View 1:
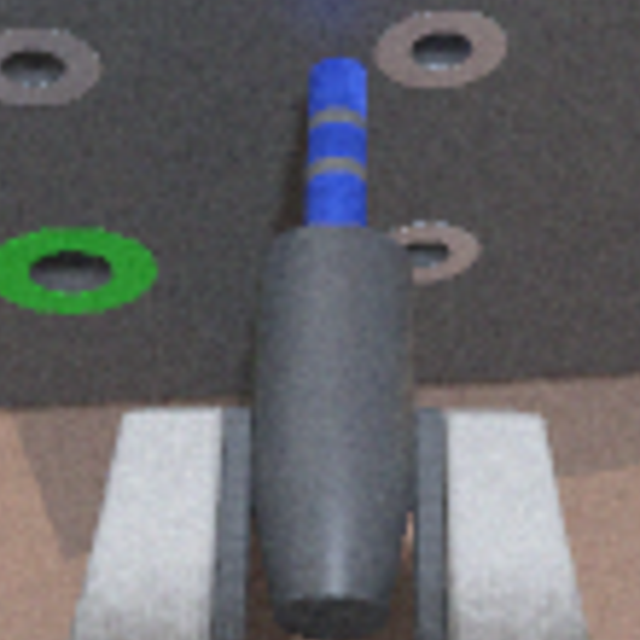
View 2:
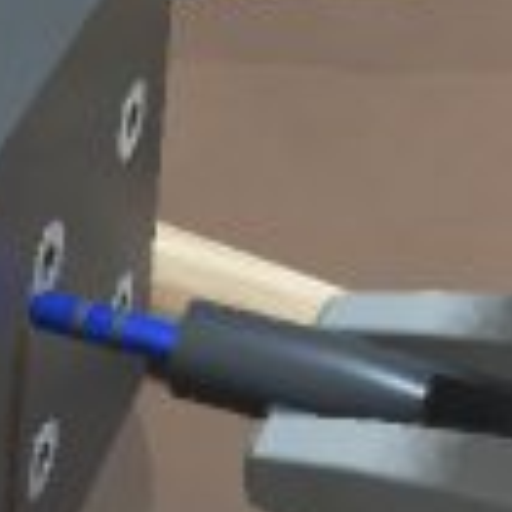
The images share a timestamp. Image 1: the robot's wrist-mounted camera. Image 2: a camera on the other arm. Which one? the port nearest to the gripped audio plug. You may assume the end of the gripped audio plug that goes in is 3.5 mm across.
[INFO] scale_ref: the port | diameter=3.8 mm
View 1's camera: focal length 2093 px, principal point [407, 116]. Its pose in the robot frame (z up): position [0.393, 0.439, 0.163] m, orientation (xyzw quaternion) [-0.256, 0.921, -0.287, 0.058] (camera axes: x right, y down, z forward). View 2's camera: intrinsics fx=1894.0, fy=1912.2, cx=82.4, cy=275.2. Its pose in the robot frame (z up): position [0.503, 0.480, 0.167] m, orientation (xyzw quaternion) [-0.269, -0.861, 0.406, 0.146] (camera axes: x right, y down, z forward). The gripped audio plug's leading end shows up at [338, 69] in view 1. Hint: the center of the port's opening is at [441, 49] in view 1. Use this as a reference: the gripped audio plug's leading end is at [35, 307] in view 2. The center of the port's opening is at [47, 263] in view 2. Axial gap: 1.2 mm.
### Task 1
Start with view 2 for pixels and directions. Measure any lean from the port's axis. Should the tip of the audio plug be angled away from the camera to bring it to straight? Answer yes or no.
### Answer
no

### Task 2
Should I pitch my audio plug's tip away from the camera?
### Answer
No.

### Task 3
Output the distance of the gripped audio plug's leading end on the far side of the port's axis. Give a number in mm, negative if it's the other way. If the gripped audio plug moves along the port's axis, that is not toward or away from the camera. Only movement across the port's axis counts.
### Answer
-4.8

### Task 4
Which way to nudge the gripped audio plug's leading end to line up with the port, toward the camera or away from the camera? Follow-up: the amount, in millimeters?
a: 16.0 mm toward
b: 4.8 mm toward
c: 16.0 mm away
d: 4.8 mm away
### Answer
d
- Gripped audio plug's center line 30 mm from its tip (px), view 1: [331, 531]
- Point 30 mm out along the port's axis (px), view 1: [493, 516]
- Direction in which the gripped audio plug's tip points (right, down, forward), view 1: [-0.01, -0.79, 0.61]
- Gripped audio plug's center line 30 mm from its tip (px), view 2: [369, 394]
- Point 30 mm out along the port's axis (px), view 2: [375, 345]
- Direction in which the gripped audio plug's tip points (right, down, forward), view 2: [-0.92, -0.23, 0.33]
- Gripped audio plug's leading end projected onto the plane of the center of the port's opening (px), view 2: [22, 304]
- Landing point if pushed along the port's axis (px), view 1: [337, 53]
